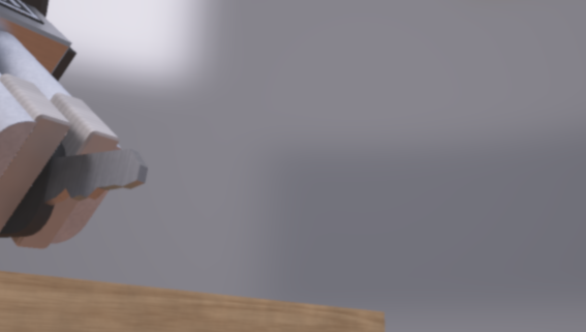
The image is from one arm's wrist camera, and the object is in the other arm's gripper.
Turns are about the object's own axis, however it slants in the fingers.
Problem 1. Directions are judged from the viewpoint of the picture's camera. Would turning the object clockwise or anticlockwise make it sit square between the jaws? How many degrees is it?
6° anticlockwise
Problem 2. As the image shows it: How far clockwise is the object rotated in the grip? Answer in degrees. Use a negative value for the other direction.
6
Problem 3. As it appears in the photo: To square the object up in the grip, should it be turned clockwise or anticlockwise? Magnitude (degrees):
6° anticlockwise
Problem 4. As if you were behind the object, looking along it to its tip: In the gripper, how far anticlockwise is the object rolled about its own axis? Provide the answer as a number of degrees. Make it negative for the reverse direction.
6
